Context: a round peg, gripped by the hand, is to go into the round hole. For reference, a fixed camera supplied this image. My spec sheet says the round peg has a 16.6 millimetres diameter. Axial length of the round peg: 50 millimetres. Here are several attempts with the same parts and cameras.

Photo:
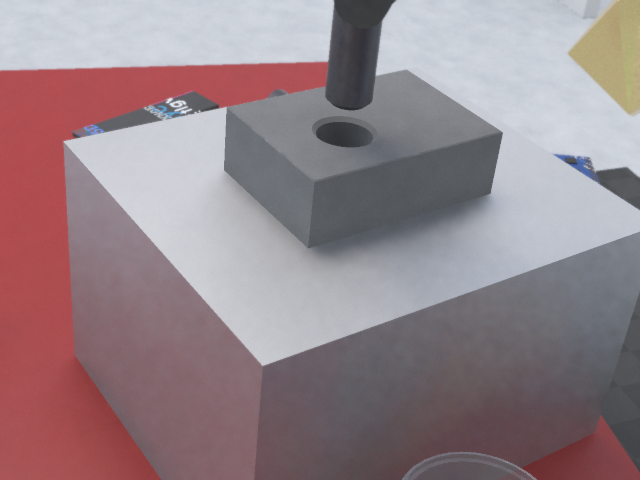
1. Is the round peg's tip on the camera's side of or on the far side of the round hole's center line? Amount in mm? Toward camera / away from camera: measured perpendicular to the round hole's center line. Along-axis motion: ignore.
0.0 mm
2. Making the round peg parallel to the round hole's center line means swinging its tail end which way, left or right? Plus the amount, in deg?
0°

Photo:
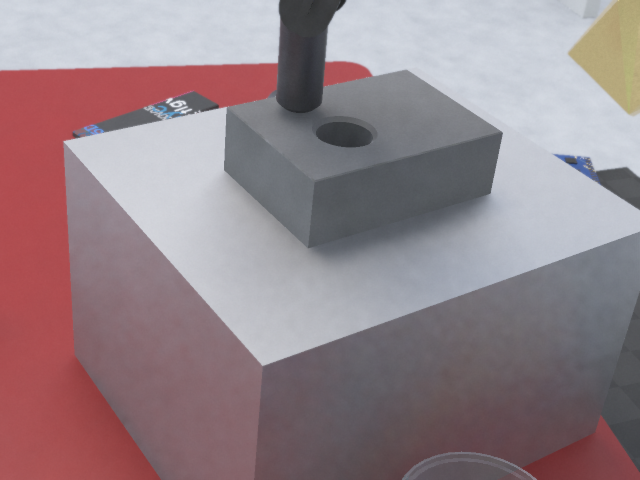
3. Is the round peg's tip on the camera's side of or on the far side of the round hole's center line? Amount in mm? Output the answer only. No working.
Far side, 11.6 mm
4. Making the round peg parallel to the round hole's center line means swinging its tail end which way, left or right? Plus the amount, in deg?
Right, 1°

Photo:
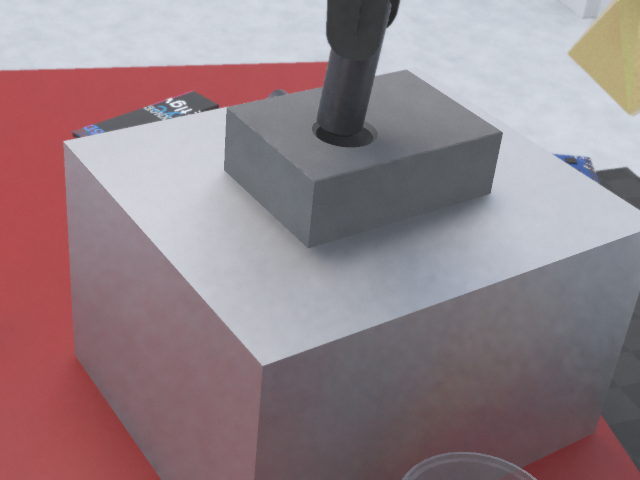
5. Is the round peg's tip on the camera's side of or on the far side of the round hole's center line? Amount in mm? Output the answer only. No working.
Far side, 0.1 mm
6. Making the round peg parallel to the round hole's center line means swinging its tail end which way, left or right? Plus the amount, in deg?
Left, 5°

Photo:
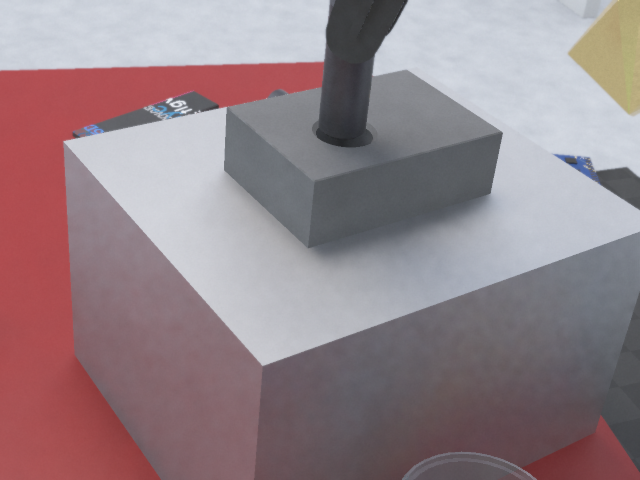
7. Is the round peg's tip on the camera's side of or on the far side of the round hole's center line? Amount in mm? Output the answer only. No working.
Camera's side, 4.2 mm
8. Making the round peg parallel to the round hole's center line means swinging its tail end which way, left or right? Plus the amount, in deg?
0°

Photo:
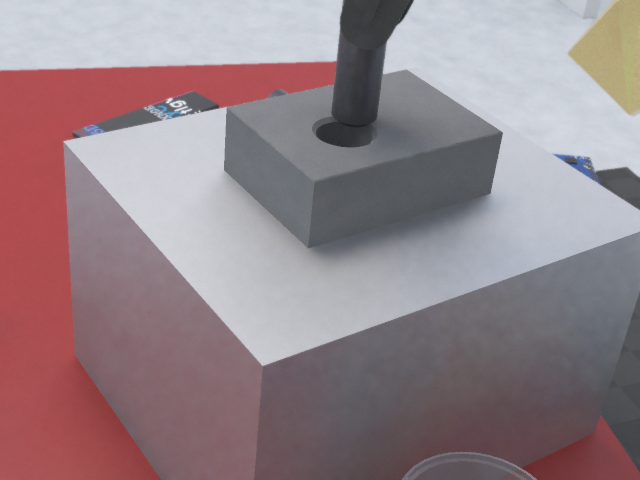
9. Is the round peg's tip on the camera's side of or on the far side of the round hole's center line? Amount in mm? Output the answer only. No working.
Far side, 9.8 mm
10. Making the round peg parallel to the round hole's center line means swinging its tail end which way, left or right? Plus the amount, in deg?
0°

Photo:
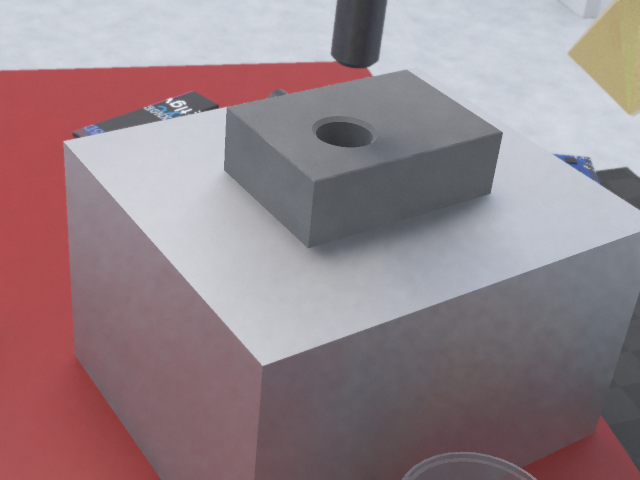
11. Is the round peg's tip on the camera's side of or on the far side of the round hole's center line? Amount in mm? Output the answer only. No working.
Far side, 2.2 mm
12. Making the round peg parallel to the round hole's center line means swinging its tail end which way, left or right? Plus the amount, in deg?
Left, 1°

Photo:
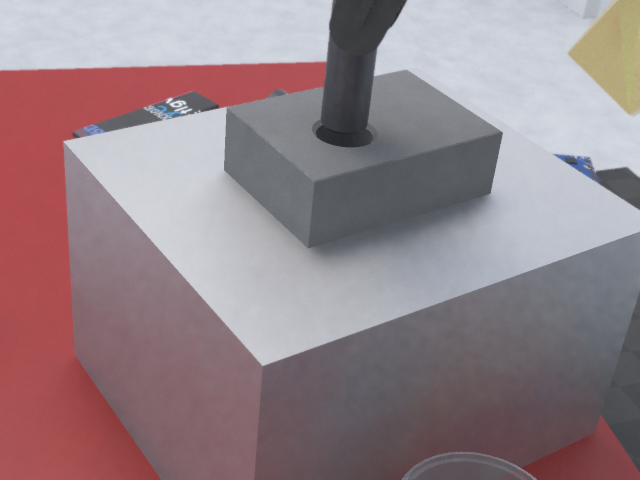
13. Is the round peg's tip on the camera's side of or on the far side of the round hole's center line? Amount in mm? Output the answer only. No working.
Camera's side, 1.3 mm
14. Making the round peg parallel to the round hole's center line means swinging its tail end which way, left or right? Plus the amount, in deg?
0°

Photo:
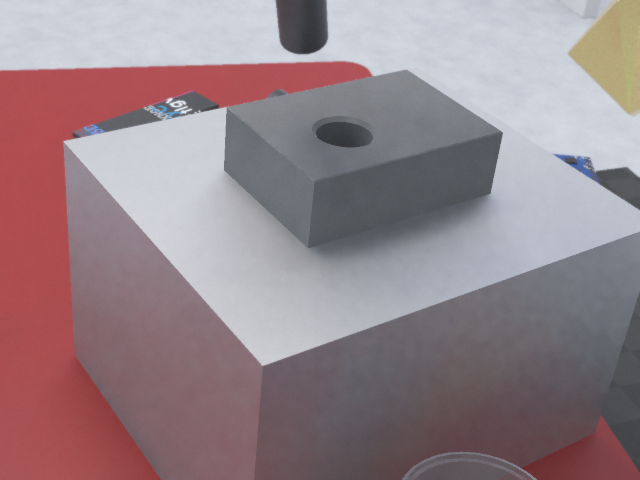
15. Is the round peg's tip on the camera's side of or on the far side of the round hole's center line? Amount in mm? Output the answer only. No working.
Far side, 3.8 mm
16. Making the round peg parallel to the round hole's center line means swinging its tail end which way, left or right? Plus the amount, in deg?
Right, 6°
